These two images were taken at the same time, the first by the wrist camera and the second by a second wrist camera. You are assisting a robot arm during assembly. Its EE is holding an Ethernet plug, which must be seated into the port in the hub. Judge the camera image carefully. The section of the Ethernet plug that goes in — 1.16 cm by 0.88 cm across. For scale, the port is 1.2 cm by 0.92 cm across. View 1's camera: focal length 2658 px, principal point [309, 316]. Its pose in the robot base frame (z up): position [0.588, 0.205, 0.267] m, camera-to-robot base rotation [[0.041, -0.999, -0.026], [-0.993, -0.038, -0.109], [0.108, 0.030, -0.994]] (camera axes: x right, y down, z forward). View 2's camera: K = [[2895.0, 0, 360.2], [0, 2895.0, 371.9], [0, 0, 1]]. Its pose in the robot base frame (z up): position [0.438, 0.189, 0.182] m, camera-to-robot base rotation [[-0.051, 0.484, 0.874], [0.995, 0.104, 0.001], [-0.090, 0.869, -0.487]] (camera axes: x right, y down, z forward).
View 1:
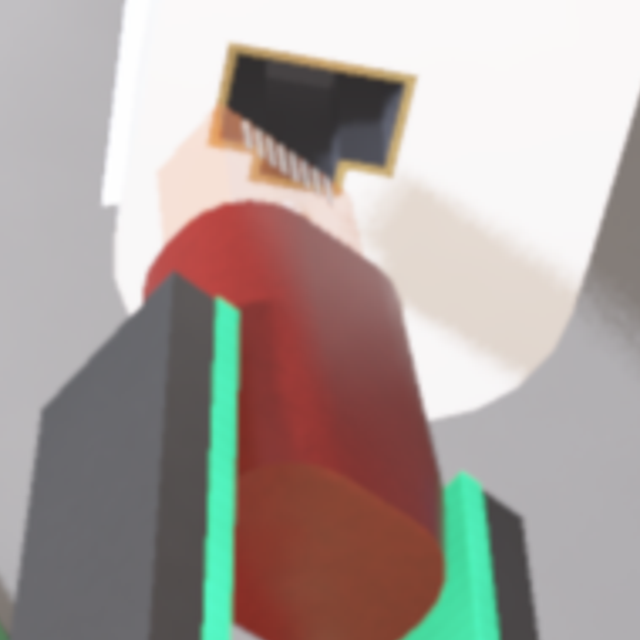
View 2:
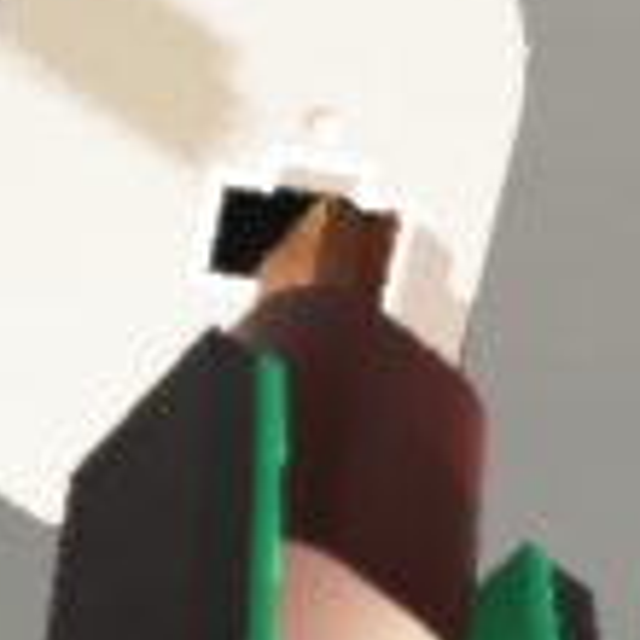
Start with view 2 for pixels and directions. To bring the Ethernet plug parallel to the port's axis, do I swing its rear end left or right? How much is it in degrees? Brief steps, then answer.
Tip at [366, 283]
30 mm back along its center line: [324, 540]
If it were straight, that would be at [375, 549]
The difference has a component of 50.3 px left
At about 18.72 px/mm, that's 50.3 / 18.72 = 2.7 mm
Its rear end leans asin(2.7 / 30) = 5° that way, so its tip points right
Answer: right, 5°
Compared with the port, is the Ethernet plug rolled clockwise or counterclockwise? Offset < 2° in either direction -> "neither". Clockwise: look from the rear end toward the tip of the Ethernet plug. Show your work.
Across its tip, its midline runs from [295, 226] to [436, 338]
Matched to the port, that would run from [275, 263] to [457, 302]
So it's rolled about 29° clockwise
Answer: clockwise
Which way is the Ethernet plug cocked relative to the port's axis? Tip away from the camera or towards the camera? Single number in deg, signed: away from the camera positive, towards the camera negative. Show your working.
If it were straight, the Ethernet plug would be seen about 28° from end-on
It's seen about 28° from end-on
Its rear end leans 28 - 28 = 0°
Answer: 0
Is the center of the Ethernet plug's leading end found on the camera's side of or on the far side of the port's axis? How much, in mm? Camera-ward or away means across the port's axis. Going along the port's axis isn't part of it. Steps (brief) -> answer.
View 2: tip at [366, 283], port at [303, 243]
View 1: tip at [253, 180], port at [311, 110]
Let g be the gap along the axis, d the offset away from view 2's camera, and s the offset to the right in view 2
s ≈ 4.0 mm
In view 2 it looks 2.4 mm out along the axis: 0.46 g + 0.89 d - 0.02 s = 2.4
In view 1 it looks 4.6 mm out along the axis: 0.47 g - 0.88 d = 4.6
Solving: g = 7.6 mm, d = -1.2 mm
Answer: camera's side, 1.2 mm
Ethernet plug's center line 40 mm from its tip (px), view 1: [310, 551]
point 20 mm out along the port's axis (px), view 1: [313, 260]
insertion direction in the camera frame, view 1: [-0.01, -0.54, 0.84]
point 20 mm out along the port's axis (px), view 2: [302, 400]
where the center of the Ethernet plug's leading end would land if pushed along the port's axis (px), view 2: [364, 226]
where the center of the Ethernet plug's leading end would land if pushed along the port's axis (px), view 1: [254, 126]
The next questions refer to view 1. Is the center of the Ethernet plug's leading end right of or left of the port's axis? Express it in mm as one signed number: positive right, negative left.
-4.0
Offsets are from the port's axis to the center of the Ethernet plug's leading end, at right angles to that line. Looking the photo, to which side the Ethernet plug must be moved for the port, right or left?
Right
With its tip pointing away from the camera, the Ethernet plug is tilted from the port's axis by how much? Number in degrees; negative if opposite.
-1
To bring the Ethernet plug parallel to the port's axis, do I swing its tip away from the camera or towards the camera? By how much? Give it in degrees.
away, 1°
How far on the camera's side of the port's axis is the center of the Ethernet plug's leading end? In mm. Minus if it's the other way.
-1.2
